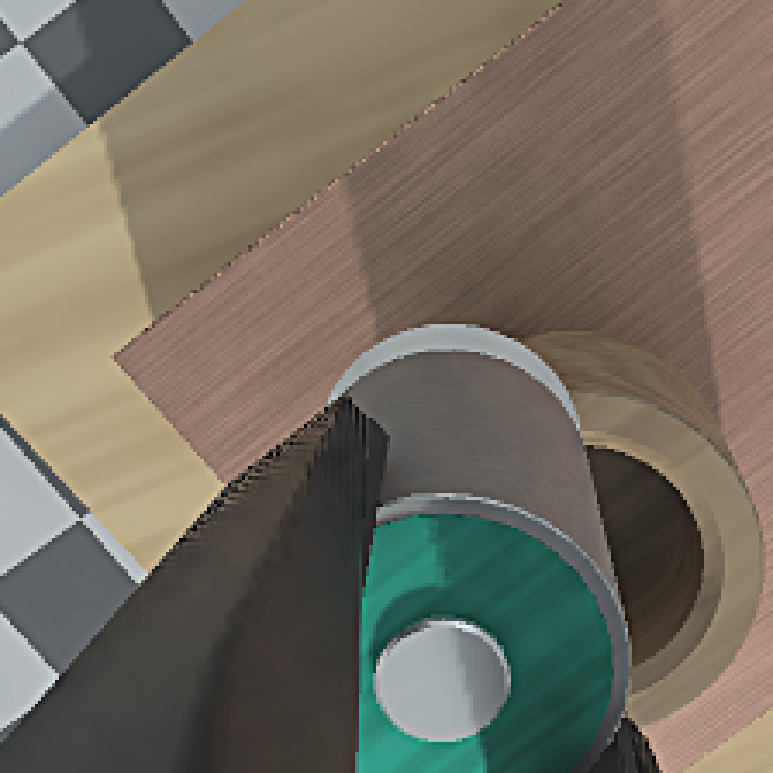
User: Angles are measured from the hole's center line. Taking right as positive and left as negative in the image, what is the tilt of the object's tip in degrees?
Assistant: -1.9°
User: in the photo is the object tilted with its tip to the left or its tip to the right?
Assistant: left
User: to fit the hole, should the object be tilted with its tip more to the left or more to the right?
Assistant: right
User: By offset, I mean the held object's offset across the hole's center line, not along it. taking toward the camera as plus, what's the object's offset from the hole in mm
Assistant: +15.0 mm
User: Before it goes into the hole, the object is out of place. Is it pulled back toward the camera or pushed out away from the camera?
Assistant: Pulled back
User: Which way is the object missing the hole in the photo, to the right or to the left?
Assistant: It's missing it to the left.
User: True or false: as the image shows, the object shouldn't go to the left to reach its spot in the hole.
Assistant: True
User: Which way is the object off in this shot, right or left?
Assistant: It's off to the left.
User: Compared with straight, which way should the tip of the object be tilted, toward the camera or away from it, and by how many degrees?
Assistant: Away from the camera, 2.2°
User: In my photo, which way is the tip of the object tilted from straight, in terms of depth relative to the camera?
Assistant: Toward the camera
